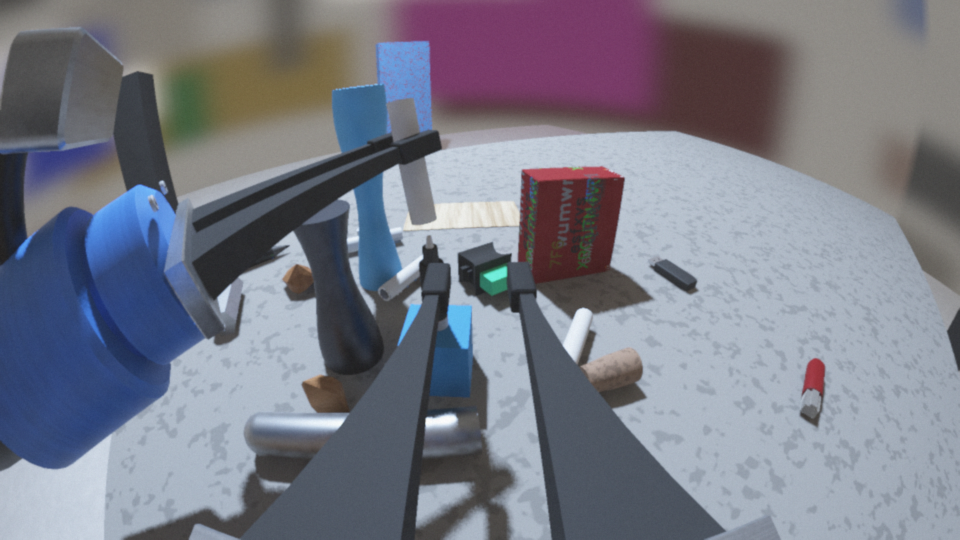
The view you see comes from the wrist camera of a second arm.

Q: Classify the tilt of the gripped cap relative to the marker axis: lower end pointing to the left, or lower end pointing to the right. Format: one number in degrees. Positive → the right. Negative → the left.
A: 8
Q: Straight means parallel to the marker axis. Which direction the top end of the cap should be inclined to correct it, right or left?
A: It should be inclined to the right.
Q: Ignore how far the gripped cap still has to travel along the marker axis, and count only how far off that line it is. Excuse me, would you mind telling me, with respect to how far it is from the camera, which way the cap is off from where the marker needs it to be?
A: Too far from the camera
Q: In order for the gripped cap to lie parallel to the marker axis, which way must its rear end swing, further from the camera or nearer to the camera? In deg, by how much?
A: nearer, 11 degrees
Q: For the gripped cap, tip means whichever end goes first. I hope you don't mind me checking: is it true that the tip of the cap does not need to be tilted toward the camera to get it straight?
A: Yes
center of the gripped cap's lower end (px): (424, 221)
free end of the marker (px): (428, 236)
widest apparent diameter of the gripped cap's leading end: 26 px
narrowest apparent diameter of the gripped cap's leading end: 6 px
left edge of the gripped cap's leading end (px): (411, 224)
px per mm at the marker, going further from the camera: 1.0
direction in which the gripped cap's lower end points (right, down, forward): [0.16, 0.92, 0.37]
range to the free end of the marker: 14.9 cm
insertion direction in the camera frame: [0.01, 0.86, 0.52]
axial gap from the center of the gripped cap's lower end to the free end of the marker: 3.4 mm
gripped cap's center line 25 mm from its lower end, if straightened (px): (420, 165)
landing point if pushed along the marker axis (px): (424, 228)
